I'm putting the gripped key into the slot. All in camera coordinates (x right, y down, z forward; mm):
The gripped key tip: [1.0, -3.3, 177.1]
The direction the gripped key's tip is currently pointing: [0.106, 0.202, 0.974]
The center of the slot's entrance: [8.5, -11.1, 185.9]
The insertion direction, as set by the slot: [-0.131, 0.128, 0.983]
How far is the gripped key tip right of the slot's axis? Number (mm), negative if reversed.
-8.5

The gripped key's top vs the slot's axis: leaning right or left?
left

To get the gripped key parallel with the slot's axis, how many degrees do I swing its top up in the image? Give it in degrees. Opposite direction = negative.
-4

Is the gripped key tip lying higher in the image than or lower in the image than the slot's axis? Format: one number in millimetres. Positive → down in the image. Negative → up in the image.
8.9
